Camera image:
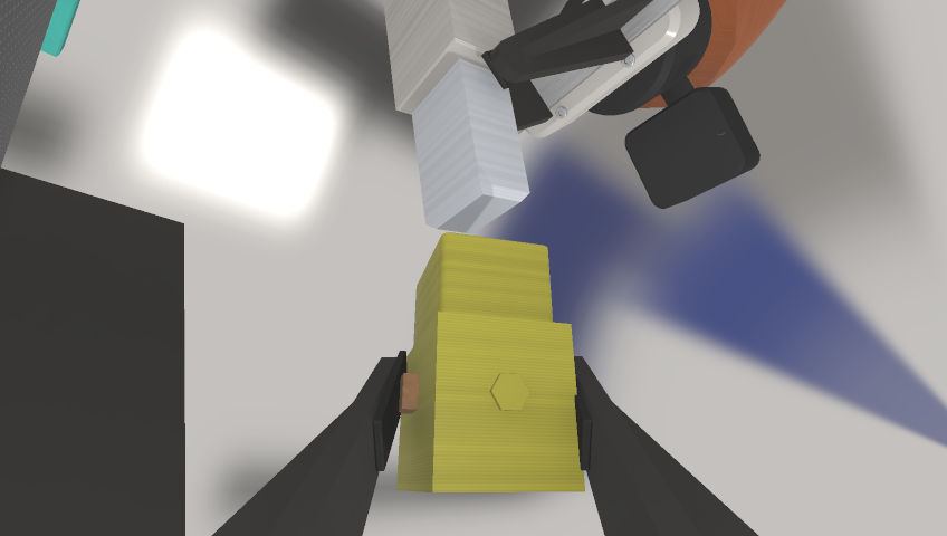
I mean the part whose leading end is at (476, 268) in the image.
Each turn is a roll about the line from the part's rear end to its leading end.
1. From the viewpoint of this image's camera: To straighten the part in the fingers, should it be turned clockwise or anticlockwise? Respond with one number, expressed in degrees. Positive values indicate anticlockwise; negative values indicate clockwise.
17
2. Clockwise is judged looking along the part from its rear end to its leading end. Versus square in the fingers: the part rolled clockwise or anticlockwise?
clockwise
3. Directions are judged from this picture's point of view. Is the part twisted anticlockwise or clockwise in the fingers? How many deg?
17° clockwise
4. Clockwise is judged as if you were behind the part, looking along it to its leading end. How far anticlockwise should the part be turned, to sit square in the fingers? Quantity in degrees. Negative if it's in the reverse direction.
17
